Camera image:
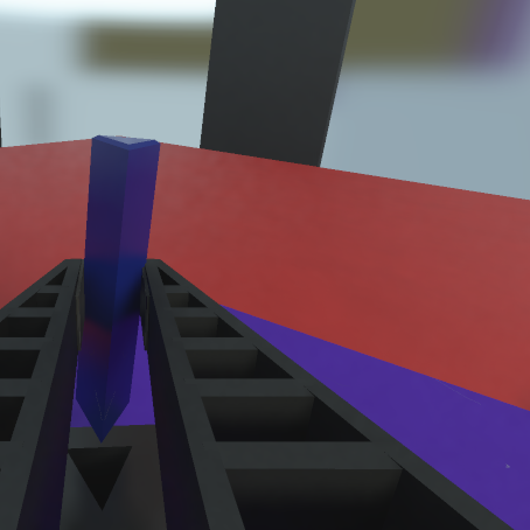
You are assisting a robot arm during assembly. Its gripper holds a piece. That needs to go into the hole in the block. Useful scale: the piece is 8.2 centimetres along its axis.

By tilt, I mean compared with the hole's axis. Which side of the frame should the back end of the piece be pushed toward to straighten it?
Left
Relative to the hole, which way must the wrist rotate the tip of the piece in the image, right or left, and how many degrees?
Right, 3 degrees
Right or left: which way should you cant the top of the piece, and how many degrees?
Left, 3 degrees
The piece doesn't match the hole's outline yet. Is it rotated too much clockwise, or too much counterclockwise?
It's rotated too much clockwise.
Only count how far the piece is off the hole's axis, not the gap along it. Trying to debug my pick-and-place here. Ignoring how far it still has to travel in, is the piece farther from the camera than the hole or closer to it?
Farther
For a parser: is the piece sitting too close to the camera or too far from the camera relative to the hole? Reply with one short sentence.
It is too far from the camera.
